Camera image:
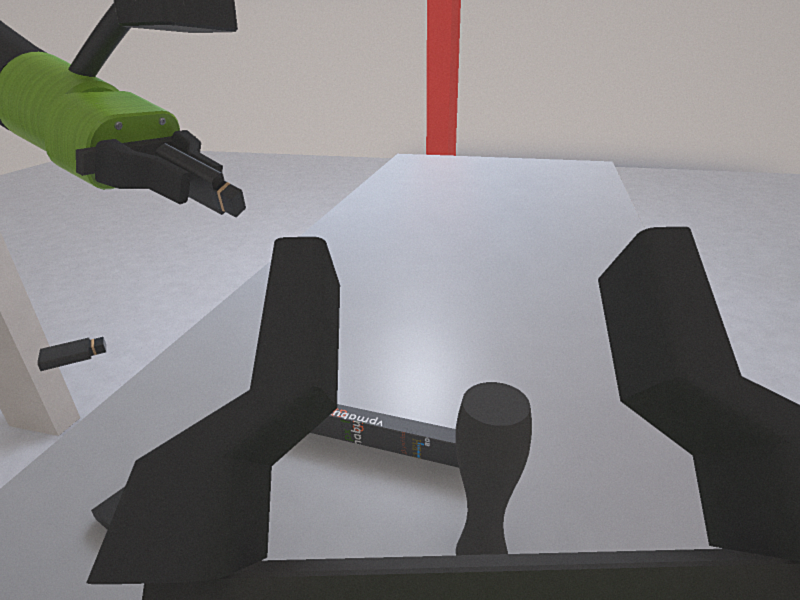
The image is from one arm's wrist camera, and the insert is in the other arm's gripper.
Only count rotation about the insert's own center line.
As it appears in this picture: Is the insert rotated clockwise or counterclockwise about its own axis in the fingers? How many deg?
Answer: counterclockwise, 28°

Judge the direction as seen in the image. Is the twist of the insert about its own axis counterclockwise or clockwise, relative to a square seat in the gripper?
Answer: counterclockwise
